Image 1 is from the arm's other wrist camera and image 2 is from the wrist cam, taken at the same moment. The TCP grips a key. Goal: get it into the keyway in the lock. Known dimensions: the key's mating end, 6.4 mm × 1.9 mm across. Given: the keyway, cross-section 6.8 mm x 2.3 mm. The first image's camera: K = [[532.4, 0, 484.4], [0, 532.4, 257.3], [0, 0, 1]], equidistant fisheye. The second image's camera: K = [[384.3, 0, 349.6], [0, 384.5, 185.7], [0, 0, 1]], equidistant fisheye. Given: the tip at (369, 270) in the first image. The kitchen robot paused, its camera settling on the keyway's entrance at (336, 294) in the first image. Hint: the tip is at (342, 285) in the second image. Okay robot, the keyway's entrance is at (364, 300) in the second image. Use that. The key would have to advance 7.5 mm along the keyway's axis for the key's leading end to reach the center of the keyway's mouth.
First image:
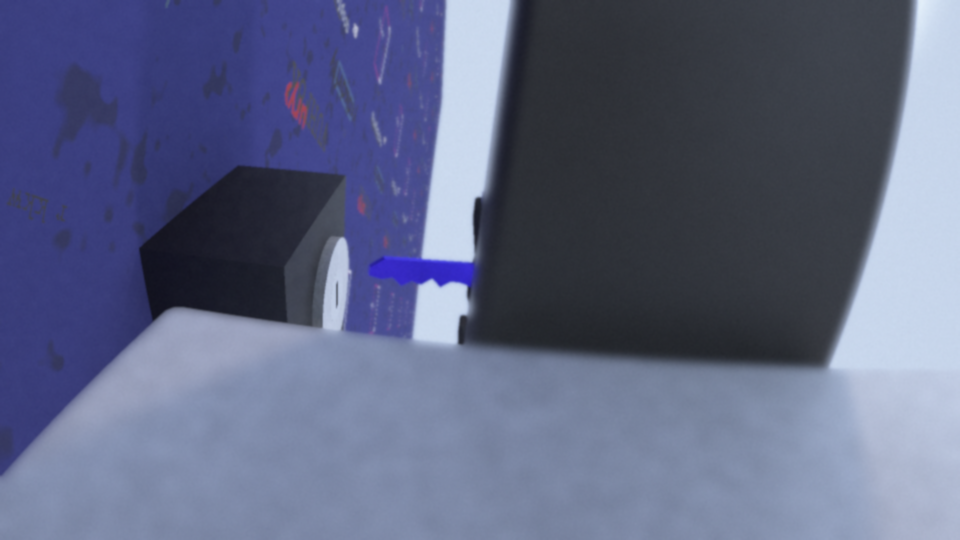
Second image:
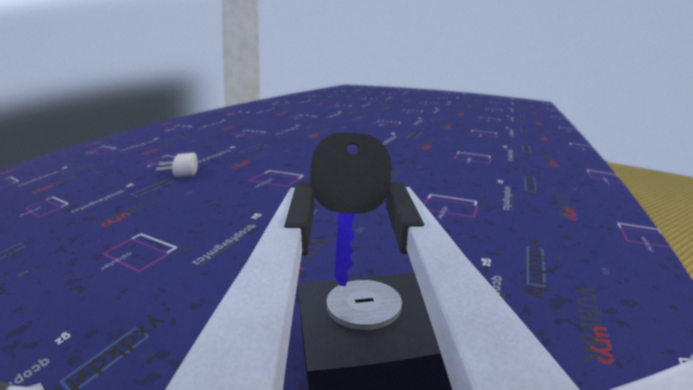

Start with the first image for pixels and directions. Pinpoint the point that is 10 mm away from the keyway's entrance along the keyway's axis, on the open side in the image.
(378, 300)

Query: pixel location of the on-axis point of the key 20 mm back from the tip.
(451, 274)

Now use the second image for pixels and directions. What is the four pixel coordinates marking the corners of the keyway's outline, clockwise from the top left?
(354, 299), (372, 297), (374, 301), (355, 303)

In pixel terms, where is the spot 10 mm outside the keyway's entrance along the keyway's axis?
(364, 277)

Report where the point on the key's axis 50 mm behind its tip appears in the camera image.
(353, 139)

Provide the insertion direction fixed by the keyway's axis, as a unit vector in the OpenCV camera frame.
[-0.01, 0.94, 0.33]

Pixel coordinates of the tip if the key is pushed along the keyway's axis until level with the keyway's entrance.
(342, 302)

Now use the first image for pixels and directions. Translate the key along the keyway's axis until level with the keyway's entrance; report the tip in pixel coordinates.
(336, 266)

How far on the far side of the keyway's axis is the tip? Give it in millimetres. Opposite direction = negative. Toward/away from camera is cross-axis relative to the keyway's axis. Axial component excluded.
-4.1

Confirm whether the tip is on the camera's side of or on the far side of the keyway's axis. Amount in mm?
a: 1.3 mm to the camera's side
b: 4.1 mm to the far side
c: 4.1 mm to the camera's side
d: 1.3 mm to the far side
c

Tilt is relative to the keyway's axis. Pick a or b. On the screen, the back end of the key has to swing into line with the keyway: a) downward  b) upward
a

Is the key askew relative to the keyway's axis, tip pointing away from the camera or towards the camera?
Towards

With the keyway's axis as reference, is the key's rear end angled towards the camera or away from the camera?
Away
